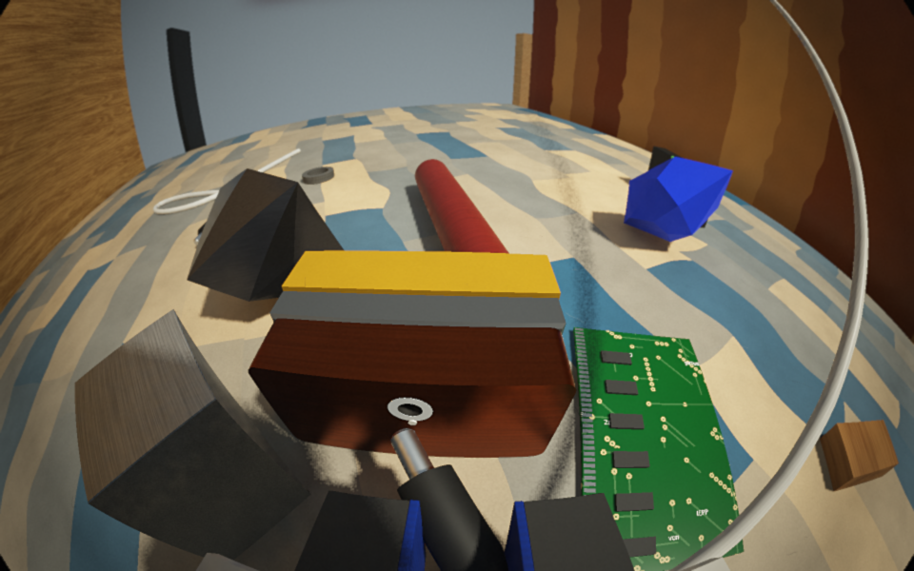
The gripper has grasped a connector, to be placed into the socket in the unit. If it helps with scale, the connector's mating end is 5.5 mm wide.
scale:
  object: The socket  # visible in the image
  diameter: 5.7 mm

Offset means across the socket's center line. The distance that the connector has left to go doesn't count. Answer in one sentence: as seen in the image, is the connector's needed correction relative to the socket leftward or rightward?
Its needed correction is rightward.

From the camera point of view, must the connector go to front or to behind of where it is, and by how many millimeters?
To behind, 2.5 mm

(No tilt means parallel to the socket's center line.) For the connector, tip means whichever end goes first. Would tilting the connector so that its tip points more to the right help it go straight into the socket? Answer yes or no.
yes

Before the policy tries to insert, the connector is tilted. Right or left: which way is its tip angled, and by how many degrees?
Left, 31 degrees
